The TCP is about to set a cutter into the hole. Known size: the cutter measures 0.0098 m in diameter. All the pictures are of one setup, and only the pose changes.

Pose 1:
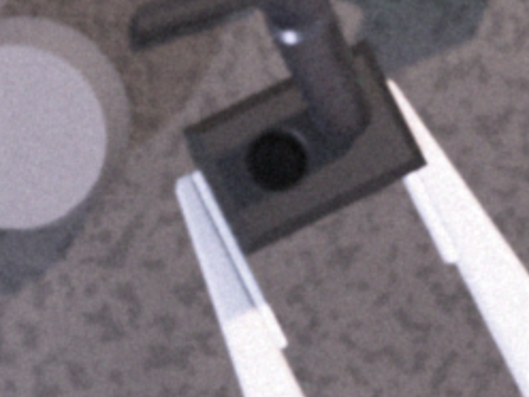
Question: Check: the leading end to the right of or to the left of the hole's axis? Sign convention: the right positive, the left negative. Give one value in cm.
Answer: 1.11
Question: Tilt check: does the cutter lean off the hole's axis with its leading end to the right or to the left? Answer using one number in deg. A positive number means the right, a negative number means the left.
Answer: 14
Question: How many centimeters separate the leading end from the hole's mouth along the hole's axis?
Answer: Unclear from nearly end-on: roughly 0.00 to 0.50 cm. A look from the side would help.

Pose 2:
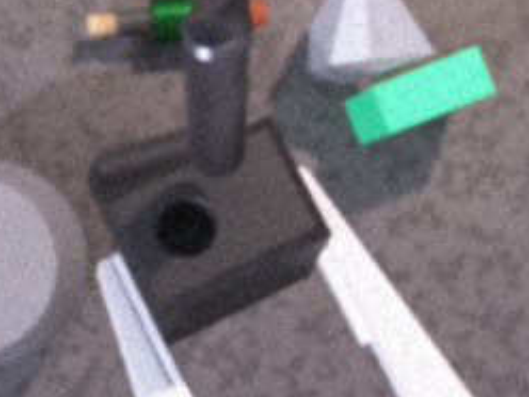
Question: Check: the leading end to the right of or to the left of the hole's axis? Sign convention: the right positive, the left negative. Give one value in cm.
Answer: 0.54
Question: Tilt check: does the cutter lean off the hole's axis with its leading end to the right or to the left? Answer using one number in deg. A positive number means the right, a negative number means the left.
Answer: 0
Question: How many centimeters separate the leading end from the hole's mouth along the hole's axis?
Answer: Unclear from nearly end-on: roughly 0.00 to 1.50 cm. A look from the side would help.

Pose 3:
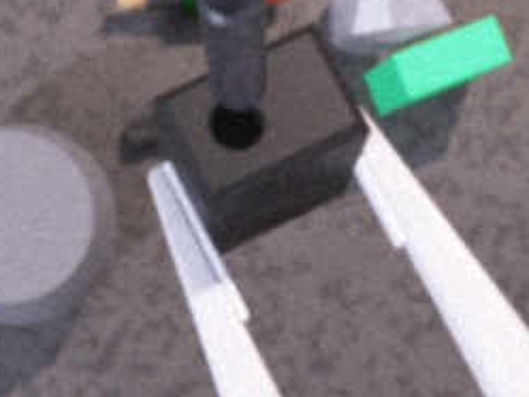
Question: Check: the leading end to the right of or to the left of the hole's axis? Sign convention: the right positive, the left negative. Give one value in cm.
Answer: 0.00
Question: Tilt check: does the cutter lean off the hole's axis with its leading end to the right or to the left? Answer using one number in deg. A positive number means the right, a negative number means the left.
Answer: 2
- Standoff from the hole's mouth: 2.46 cm

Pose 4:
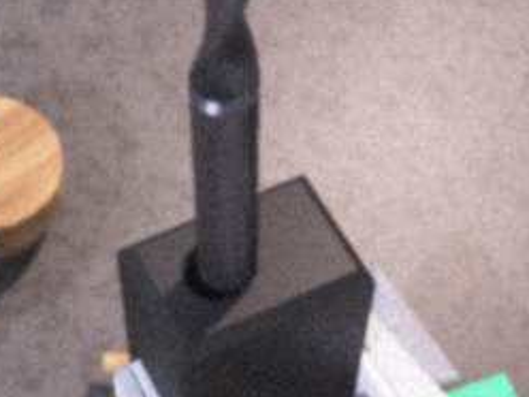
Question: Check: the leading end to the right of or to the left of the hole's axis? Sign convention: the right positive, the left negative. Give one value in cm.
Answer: 0.20
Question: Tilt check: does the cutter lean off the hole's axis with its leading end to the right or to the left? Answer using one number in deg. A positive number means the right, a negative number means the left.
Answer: 1
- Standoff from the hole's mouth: 0.03 cm

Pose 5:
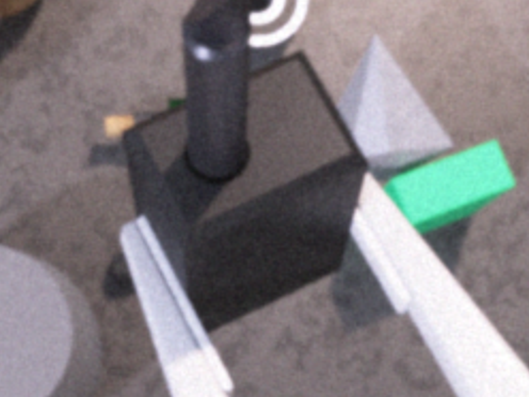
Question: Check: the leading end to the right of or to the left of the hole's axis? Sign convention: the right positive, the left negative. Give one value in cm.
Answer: 0.00
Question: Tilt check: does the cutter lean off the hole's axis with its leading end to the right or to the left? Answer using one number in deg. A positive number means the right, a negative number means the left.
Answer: 0
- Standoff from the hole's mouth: 0.02 cm

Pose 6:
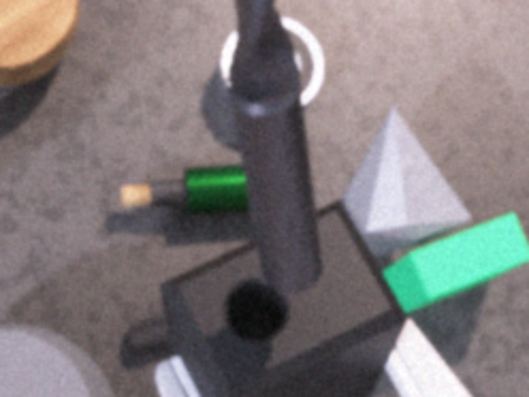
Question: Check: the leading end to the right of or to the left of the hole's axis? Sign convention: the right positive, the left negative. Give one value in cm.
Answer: 0.52
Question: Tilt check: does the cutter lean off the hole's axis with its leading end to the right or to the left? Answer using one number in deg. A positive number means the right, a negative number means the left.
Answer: 10
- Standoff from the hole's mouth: 1.32 cm

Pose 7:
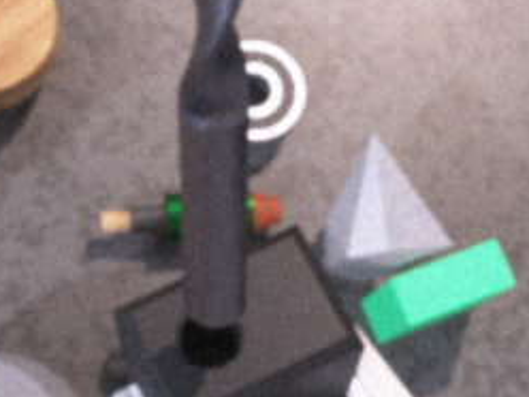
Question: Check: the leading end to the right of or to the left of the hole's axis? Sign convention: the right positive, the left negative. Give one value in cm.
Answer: 0.09
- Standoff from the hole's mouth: 1.17 cm
